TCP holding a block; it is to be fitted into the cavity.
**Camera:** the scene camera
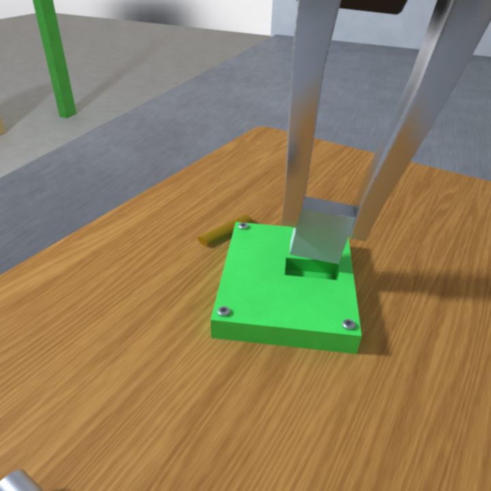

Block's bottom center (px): (314, 252)
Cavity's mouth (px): (312, 268)
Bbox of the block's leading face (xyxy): [289, 240, 338, 264]
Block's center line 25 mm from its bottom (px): (325, 214)
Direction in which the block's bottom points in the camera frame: [-0.14, 0.79, 0.60]
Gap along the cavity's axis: 8 mm
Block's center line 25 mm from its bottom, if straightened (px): (320, 213)
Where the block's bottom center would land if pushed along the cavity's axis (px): (312, 263)
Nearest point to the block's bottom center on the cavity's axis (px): (313, 257)

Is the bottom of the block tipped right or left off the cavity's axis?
Left

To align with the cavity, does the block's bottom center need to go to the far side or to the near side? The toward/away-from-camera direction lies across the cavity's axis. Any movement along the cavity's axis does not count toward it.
Near side

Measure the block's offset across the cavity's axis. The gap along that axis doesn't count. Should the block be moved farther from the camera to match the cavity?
No

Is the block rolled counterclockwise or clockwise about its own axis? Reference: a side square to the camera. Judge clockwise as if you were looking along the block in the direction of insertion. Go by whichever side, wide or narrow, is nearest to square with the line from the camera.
Counterclockwise
